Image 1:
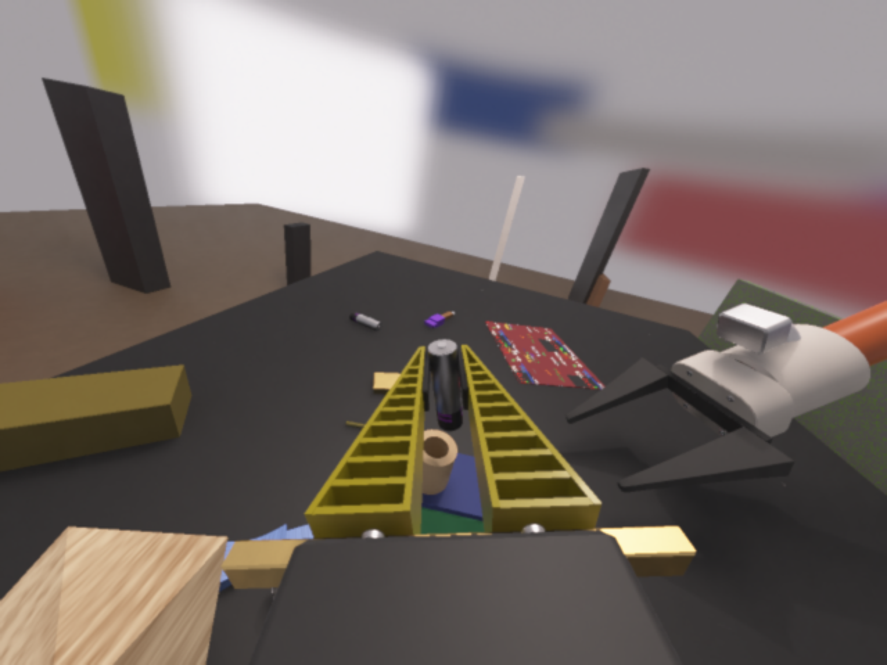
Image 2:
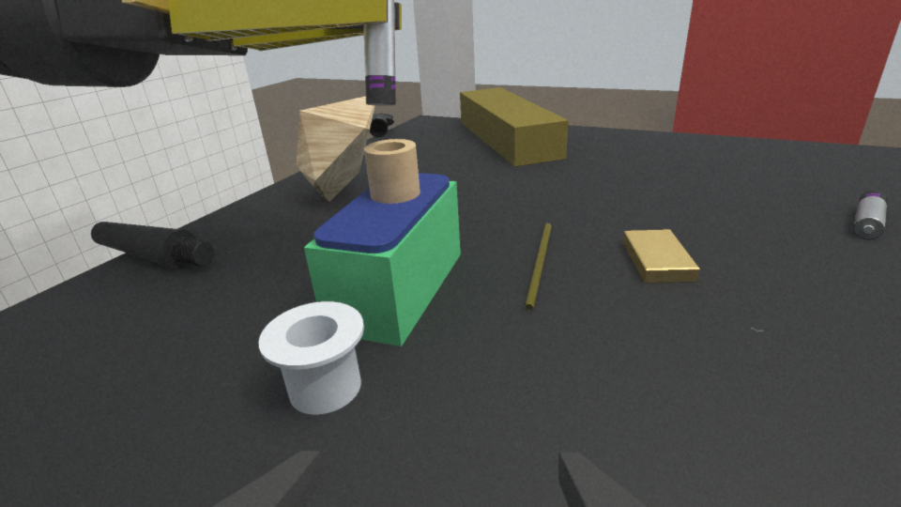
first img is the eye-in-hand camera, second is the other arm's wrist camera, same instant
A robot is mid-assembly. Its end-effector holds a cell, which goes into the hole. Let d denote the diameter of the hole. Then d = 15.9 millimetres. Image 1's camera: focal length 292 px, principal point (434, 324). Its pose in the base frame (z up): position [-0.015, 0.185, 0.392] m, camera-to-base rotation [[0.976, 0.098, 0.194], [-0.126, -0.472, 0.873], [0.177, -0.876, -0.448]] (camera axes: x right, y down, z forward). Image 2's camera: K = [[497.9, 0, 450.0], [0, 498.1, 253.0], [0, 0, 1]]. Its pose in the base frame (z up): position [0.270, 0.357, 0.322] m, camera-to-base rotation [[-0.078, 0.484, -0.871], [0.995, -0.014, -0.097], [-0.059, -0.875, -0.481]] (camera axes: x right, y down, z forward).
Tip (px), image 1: (450, 422)
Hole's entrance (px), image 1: (435, 446)
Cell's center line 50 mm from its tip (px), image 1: (442, 346)
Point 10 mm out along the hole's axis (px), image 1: (438, 435)
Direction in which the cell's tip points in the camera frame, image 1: [0.11, 0.89, 0.45]
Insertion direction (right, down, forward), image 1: [-0.18, 0.88, 0.45]
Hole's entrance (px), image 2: (389, 146)
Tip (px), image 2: (380, 104)
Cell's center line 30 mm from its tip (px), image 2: (379, 37)
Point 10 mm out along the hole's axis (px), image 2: (387, 126)
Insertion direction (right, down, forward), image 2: [0.06, 0.87, 0.48]
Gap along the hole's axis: 21.7 mm
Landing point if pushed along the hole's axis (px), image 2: (386, 149)
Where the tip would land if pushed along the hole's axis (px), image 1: (443, 448)
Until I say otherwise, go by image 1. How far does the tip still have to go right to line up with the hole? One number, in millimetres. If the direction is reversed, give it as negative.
-4.4
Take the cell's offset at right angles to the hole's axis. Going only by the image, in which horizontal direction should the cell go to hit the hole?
Leftward
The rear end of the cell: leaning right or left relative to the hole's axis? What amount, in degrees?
Left, 16°
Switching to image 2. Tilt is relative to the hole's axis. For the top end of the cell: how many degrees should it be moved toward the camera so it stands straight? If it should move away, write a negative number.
+15°
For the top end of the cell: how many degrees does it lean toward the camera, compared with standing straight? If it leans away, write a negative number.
-15°
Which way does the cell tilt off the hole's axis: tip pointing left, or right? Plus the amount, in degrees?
Left, 6°
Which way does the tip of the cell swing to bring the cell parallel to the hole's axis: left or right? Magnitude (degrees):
Right, 6°
